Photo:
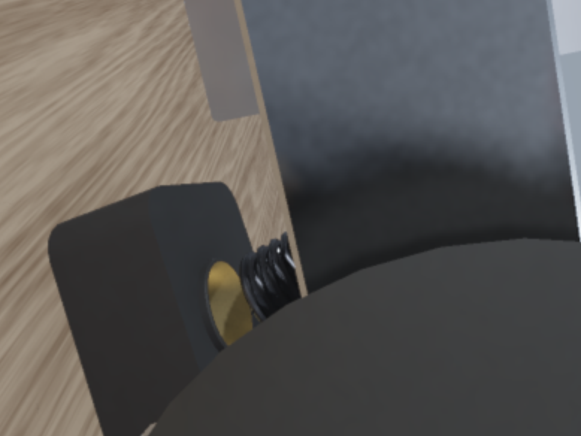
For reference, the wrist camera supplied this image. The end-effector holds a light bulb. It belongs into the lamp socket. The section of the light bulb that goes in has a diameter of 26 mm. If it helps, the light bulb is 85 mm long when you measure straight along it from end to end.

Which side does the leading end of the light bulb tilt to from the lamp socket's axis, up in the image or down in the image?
Down
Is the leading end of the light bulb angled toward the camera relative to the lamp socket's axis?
No
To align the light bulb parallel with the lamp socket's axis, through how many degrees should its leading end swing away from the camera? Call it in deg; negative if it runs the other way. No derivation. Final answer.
-4
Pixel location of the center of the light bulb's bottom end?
[263, 294]
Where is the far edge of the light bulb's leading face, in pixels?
[277, 288]
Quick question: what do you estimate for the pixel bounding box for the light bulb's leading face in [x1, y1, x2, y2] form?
[239, 258, 285, 332]
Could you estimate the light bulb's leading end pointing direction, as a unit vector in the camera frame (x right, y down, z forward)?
[-0.86, 0.50, 0.08]
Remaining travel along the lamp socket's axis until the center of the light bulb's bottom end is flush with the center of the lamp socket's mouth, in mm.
10.1 mm
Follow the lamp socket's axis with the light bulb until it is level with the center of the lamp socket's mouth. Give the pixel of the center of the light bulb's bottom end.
[231, 305]
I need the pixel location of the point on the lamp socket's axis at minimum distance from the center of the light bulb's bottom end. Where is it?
[263, 294]
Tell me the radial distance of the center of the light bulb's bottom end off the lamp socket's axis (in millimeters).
0.0 mm
